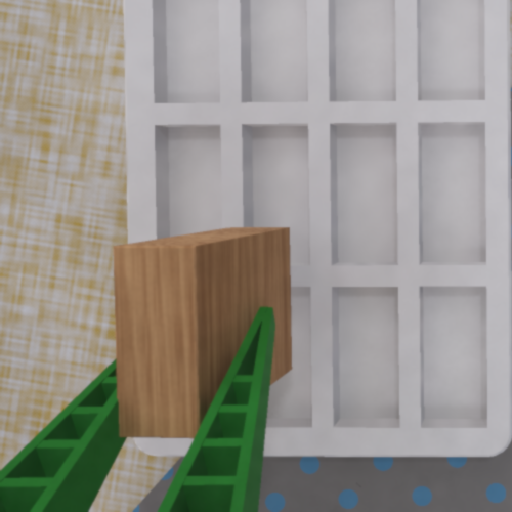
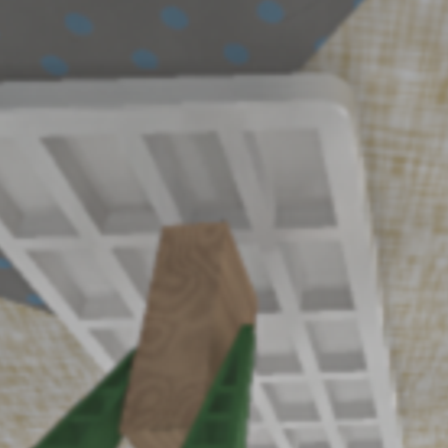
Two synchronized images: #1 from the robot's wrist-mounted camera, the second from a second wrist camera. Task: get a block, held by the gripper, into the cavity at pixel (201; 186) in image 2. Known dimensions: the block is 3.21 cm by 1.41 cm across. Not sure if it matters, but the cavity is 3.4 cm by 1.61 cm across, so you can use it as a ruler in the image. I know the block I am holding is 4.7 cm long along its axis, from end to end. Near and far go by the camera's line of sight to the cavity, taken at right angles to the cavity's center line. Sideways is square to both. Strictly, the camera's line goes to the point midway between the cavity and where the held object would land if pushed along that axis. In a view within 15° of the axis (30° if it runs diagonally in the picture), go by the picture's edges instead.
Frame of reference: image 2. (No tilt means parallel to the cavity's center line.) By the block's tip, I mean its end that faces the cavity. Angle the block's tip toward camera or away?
toward
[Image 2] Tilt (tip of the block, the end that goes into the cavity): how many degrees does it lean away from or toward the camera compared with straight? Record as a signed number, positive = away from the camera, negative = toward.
2°
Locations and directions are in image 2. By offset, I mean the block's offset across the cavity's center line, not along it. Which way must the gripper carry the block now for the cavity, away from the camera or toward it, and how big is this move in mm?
Toward the camera, 14.6 mm.
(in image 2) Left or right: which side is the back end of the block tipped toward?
Right
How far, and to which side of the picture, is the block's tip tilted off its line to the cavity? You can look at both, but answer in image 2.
2° to the left
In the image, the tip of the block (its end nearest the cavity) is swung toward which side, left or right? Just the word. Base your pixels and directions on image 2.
left
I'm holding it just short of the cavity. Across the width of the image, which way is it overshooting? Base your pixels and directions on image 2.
To the right.
